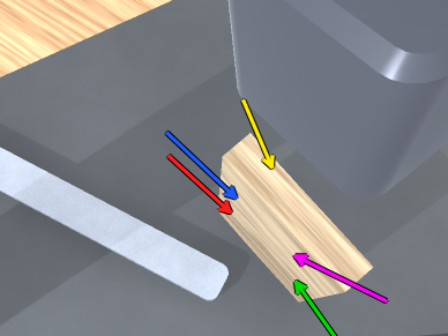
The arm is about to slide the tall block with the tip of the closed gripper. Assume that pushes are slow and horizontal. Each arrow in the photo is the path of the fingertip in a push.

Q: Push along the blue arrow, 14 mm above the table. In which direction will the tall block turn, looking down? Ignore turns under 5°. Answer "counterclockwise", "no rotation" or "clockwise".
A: no rotation
